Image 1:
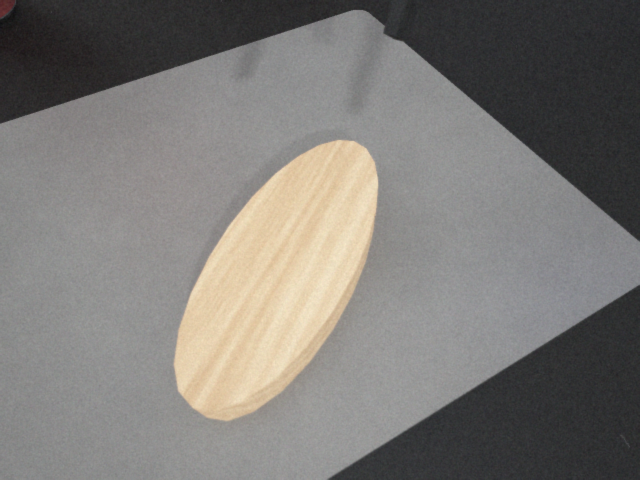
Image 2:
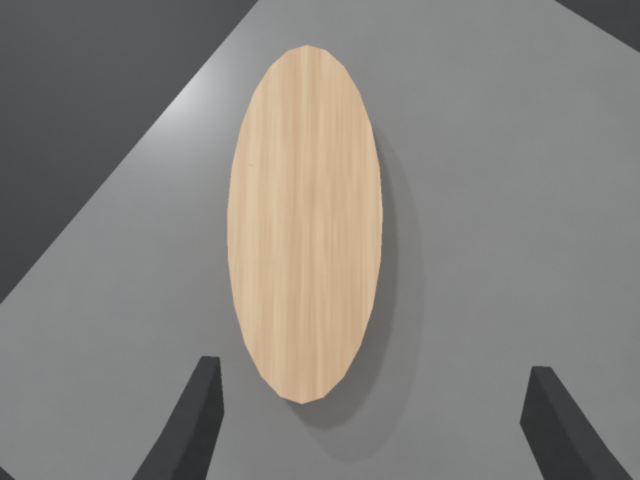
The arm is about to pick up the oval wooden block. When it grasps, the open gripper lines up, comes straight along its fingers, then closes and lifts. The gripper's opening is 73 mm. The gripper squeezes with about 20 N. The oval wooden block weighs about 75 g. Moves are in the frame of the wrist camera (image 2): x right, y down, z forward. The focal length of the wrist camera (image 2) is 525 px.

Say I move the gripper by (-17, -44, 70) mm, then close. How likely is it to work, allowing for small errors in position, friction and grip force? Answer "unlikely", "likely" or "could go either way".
could go either way

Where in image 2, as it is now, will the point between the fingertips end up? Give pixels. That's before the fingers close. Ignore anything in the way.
(309, 219)

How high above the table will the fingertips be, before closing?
24 mm

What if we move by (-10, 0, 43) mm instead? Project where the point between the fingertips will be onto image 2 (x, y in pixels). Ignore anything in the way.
(329, 352)

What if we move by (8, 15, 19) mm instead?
(395, 427)

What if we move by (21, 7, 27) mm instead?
(434, 390)
